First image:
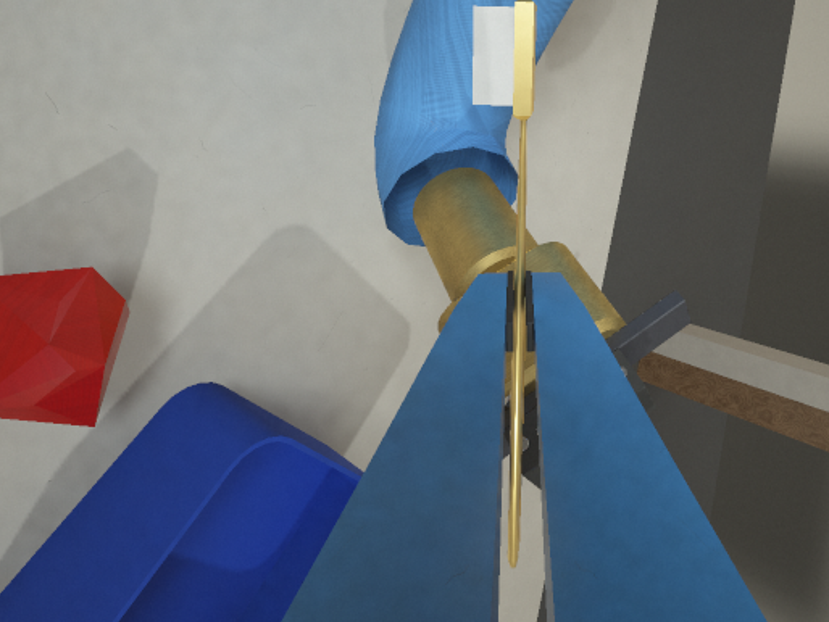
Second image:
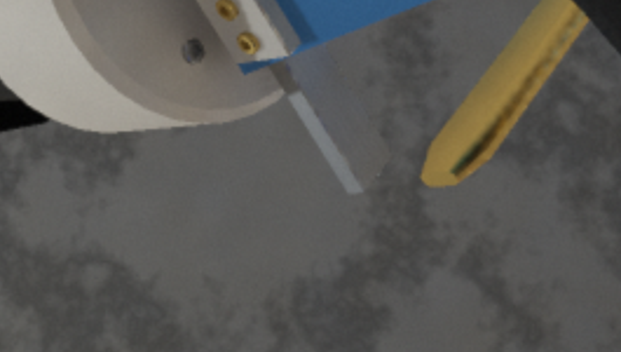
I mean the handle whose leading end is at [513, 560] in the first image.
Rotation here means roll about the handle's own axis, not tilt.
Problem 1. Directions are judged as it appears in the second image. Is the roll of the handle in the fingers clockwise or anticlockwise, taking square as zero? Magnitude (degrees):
Anticlockwise, 5 degrees

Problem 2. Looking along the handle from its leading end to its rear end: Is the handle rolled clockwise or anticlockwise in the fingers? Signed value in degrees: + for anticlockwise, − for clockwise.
5
